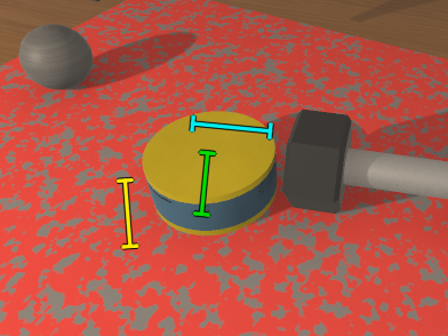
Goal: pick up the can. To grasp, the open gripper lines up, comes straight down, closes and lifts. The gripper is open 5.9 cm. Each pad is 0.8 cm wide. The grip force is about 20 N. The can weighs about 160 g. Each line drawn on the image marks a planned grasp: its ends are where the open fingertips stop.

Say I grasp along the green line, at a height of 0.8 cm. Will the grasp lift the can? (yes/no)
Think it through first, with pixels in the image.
Open fingertips: [207, 152] and [201, 214]
Way in: a finger hits the can at [195, 120].
Answer: no
